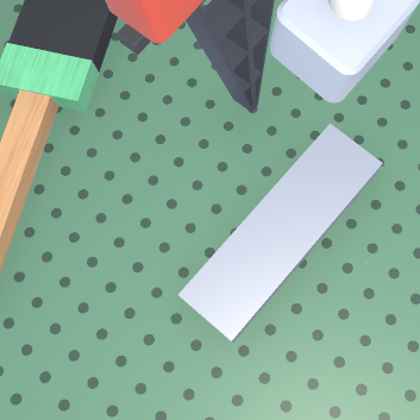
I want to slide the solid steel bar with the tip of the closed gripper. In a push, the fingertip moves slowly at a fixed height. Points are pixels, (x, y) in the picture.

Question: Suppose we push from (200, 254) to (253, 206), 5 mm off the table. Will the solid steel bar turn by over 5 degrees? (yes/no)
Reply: no
